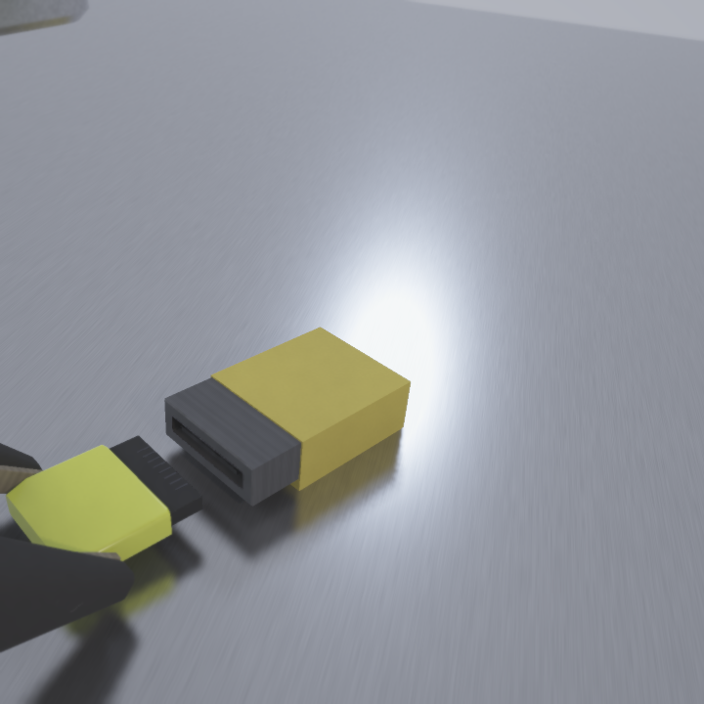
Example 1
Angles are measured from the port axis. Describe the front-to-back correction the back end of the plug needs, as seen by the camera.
Leaning toward the camera
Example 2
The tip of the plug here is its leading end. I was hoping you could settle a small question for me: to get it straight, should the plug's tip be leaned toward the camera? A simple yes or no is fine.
No
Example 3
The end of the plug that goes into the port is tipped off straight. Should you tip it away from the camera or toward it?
away
